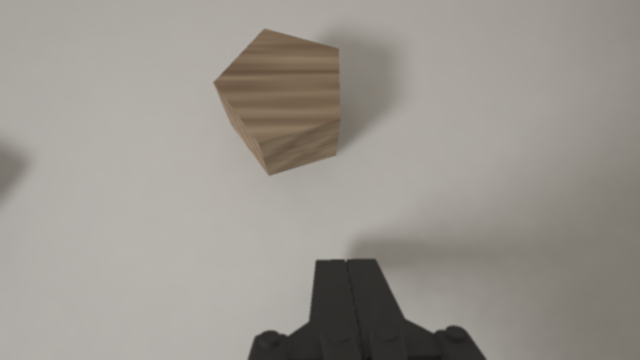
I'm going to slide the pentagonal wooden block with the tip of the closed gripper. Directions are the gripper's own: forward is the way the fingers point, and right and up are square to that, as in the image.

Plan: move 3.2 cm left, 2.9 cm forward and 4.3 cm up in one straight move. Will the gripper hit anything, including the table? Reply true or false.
true

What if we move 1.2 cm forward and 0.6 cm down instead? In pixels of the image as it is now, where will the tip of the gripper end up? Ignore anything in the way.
[343, 274]

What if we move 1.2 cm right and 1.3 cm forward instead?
[376, 256]
